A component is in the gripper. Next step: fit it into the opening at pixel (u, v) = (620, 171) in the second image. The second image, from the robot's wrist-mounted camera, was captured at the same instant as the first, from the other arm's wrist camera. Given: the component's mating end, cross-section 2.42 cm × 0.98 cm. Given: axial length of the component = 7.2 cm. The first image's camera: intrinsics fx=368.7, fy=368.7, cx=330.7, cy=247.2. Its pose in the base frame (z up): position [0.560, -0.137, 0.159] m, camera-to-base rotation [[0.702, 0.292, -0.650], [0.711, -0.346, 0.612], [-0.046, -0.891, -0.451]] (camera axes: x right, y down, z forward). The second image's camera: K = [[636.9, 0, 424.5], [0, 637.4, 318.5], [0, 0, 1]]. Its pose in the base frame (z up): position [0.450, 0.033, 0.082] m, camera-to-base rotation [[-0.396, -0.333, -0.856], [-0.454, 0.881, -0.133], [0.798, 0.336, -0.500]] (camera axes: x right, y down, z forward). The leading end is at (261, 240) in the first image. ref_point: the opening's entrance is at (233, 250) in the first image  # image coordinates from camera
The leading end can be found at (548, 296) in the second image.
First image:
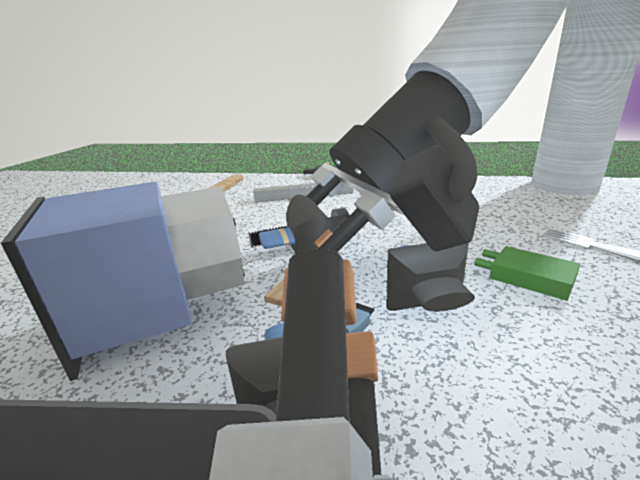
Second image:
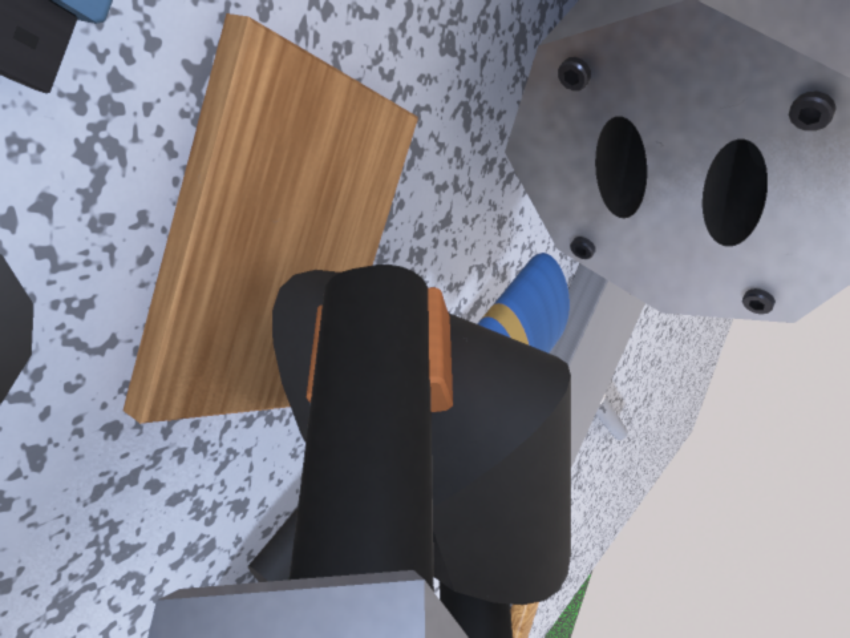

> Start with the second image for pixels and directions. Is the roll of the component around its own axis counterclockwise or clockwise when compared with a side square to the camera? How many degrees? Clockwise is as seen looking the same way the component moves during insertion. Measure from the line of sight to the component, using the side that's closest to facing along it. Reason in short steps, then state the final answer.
Across its leading end, its midline runs from (527, 289) to (569, 304)
Square to the camera, that would run from (529, 283) to (567, 311)
So it's rolled about 26° counterclockwise
Final answer: Counterclockwise, 26°

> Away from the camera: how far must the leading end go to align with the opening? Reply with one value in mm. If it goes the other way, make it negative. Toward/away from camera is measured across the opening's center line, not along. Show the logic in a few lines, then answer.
The second image: leading end at (548, 296), opening at (620, 171)
The first image: leading end at (261, 240), opening at (233, 250)
Let g be the gap along the axis, d the offset away from the second image's camera, and s the offset to the right in the second image
s ≈ 2.2 mm
In the second image it looks 26.8 mm out along the axis: 0.72 g + 0.7 d - 0.01 s = 26.8
In the first image it looks 22.4 mm out along the axis: 0.99 g - 0.12 d = 22.4
Solving: g = 24.2 mm, d = 13.4 mm
Final answer: -13.4

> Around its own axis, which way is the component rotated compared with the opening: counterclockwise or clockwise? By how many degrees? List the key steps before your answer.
Across its leading end, its midline runs from (527, 289) to (569, 304)
Matched to the opening, that would run from (527, 289) to (569, 304)
So it's rolled about 0°
Final answer: 0°

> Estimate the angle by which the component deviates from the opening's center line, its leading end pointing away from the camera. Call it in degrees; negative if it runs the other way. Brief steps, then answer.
If it were straight, the component would be seen about 58° from end-on
It's seen about 53° from end-on
Its rear end leans 58 - 53 = 5° toward the camera, so its leading end points away from the camera
Final answer: 5
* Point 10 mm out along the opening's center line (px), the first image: (247, 247)
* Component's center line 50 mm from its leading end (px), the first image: (322, 229)
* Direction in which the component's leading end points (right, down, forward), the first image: [-0.94, 0.19, -0.28]
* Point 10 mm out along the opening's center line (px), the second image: (597, 204)
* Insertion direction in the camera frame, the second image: [0.56, -0.72, 0.41]
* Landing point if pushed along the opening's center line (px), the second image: (602, 216)
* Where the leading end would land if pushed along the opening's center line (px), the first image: (230, 248)
